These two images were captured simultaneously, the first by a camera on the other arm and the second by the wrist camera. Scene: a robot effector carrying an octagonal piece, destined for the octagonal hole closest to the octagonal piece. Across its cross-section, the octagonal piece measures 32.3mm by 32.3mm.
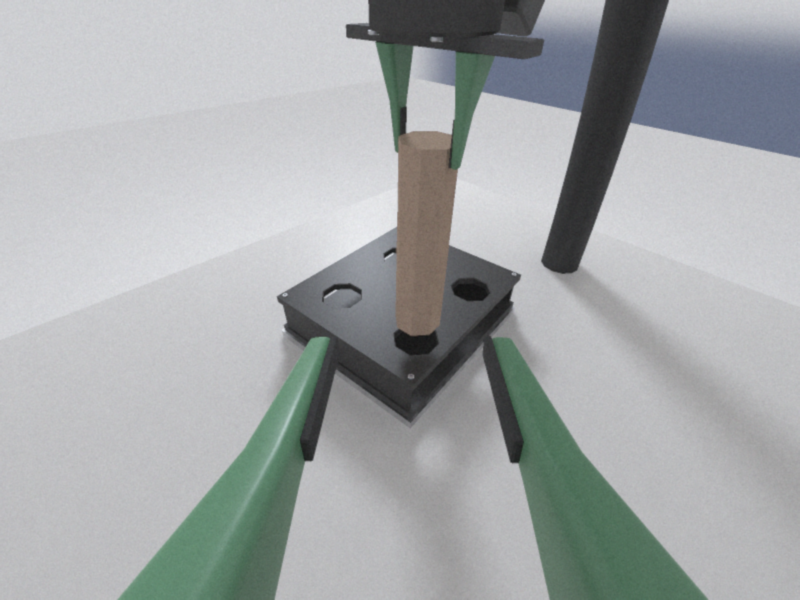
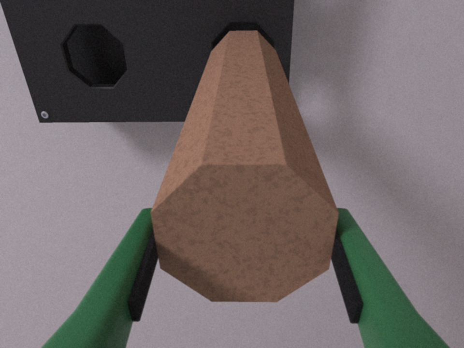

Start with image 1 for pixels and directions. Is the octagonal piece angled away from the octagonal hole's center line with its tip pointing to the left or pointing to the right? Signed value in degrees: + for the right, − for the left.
0
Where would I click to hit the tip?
(417, 320)
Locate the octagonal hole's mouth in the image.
(416, 338)
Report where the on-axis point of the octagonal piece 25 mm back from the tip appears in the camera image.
(419, 294)
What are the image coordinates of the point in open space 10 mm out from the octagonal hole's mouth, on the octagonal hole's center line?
(416, 329)
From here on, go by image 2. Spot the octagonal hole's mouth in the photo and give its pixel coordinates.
(243, 55)
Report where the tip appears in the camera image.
(243, 64)
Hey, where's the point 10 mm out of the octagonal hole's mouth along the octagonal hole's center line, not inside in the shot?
(243, 60)
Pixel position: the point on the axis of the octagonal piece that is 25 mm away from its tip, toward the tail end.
(243, 78)
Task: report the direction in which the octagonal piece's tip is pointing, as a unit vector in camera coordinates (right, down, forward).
[0.02, -0.51, 0.86]
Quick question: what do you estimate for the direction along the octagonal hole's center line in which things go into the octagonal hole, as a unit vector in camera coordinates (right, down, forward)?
[0.02, -0.51, 0.86]
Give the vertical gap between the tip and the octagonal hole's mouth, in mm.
19.7
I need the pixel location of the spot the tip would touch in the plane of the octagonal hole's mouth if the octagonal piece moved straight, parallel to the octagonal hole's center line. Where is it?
(243, 55)
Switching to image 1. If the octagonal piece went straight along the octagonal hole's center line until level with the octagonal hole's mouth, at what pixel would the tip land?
(416, 338)
